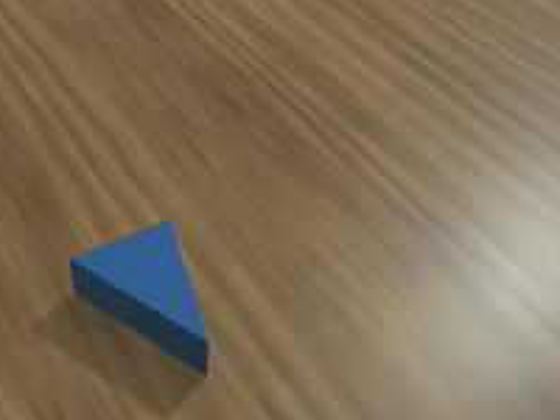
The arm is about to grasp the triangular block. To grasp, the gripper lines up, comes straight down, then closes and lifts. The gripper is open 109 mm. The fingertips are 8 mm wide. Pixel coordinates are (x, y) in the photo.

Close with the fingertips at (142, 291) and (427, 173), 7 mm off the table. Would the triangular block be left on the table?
Yes
